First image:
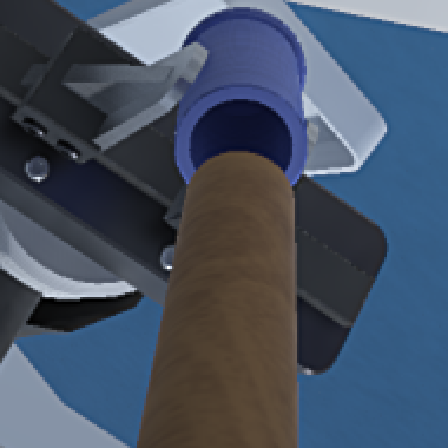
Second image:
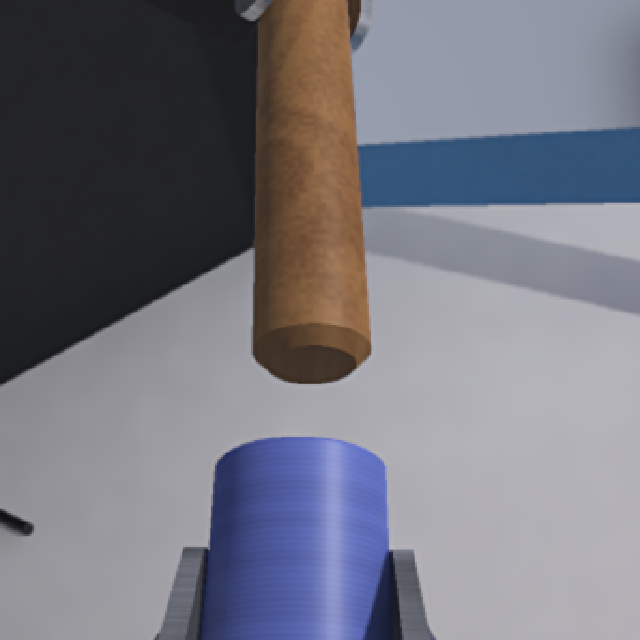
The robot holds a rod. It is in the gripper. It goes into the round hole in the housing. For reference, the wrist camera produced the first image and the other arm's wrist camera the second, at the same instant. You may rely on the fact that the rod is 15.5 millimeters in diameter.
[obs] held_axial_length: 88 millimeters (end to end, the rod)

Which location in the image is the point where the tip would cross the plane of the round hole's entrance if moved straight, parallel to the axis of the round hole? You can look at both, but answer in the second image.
[310, 463]

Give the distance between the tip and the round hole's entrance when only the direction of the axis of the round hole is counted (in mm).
12.6 mm

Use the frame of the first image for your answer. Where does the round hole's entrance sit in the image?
[241, 147]

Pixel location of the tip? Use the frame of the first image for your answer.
[240, 196]

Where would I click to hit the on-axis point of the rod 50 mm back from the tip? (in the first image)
[221, 411]

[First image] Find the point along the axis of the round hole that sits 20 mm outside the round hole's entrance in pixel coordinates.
[240, 206]

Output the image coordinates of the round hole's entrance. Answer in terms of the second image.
[300, 468]

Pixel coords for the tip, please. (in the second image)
[311, 365]

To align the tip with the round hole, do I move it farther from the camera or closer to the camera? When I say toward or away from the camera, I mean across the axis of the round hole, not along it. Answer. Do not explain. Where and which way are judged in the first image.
Closer

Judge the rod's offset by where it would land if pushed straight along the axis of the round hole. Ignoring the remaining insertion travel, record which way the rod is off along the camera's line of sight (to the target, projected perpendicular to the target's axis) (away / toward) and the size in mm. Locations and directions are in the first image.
Away, 2.1 mm

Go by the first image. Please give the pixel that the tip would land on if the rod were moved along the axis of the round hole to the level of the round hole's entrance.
[240, 160]

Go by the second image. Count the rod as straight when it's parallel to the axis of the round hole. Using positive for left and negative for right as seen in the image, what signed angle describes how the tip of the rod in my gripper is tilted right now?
-2°

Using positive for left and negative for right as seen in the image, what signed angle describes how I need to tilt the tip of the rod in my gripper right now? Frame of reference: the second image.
2°
